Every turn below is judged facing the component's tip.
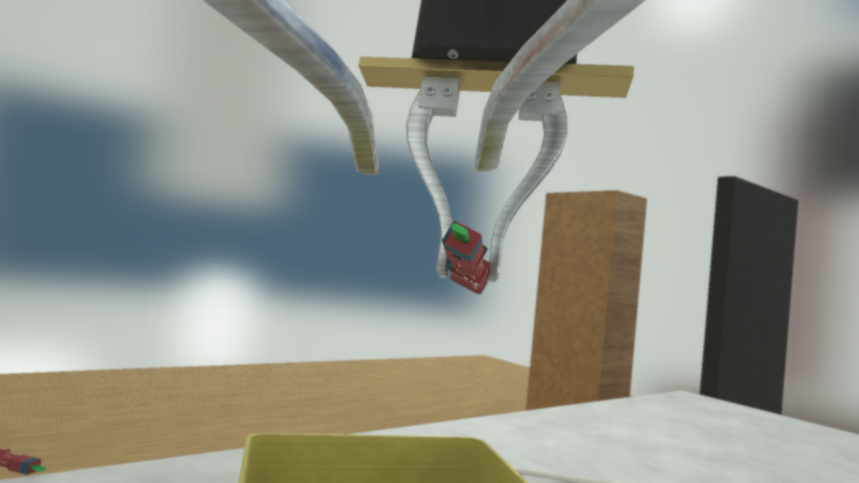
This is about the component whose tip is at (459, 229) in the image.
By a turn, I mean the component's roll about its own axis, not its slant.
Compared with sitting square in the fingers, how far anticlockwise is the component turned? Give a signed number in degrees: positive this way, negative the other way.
-23
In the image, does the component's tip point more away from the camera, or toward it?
Toward
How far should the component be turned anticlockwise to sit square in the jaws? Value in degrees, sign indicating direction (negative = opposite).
+23
